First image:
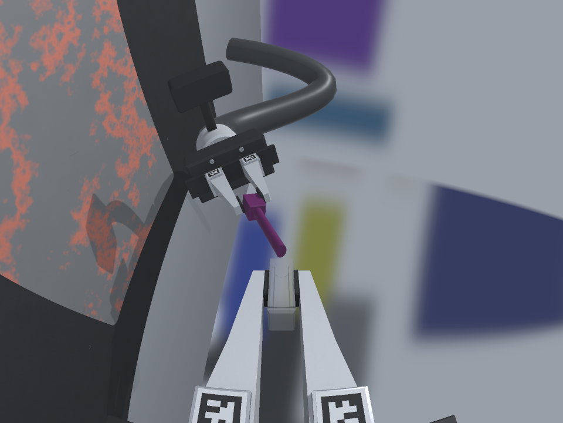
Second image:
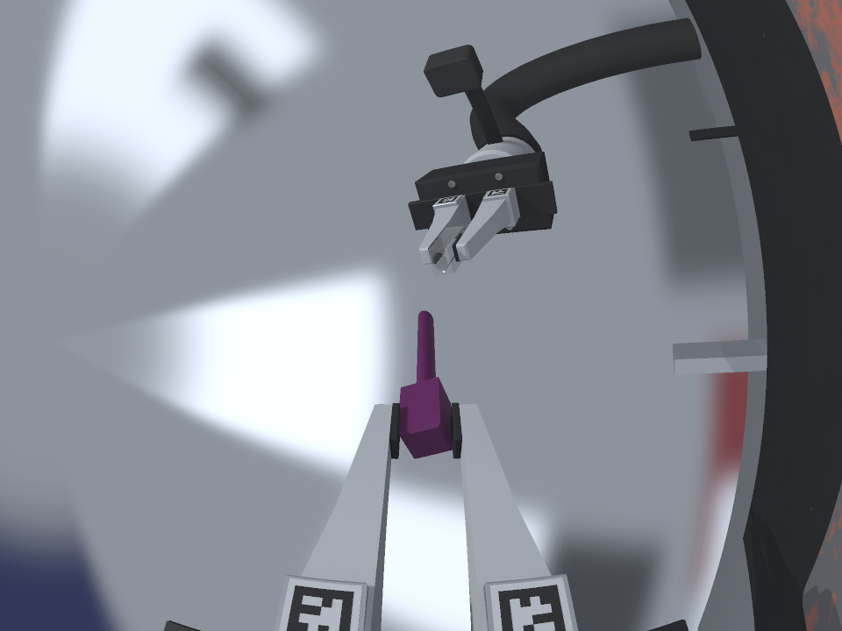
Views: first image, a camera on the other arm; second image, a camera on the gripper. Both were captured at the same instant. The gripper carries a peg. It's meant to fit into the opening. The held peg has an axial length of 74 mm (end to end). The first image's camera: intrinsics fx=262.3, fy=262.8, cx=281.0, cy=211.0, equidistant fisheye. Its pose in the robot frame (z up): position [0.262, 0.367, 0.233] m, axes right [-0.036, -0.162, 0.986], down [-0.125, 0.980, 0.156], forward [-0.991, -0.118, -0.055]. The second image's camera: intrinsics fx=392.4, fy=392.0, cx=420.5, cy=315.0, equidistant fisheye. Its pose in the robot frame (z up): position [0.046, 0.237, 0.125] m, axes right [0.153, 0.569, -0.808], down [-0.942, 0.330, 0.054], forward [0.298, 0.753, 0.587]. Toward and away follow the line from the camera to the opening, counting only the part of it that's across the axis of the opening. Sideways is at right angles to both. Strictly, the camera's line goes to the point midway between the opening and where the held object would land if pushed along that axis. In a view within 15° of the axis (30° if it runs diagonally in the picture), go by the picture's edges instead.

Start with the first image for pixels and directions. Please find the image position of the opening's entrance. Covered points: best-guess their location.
[281, 269]

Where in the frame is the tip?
[281, 251]

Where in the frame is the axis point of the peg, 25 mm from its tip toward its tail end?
[268, 230]

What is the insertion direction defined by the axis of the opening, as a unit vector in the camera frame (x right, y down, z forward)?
[0.00, 0.50, -0.86]

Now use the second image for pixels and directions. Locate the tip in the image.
[425, 319]

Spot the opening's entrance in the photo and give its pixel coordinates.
[440, 262]

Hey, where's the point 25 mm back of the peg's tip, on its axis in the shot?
[426, 351]

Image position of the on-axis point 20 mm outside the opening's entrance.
[426, 281]

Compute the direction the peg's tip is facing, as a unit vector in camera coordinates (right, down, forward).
[0.01, -0.50, 0.87]

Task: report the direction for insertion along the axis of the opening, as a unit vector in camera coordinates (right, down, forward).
[0.36, -0.55, 0.76]

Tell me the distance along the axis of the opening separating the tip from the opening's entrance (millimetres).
31.2

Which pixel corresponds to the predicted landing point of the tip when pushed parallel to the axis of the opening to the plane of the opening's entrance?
[446, 286]

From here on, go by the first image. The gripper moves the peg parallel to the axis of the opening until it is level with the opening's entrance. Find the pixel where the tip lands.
[281, 287]

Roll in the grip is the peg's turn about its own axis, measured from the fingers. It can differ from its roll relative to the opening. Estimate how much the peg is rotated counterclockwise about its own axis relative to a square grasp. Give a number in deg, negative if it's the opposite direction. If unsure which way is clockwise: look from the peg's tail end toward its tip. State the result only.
20

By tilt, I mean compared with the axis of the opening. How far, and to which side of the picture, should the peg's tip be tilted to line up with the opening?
21° to the left

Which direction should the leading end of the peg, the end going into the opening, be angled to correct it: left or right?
left

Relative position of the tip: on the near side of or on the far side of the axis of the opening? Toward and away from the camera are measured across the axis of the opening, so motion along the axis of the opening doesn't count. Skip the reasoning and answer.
far side

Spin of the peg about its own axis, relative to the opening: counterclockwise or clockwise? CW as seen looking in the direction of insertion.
counterclockwise

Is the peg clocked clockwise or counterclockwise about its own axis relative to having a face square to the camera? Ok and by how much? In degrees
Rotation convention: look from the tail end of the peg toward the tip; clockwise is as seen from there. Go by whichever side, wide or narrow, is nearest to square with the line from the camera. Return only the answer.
30° counterclockwise
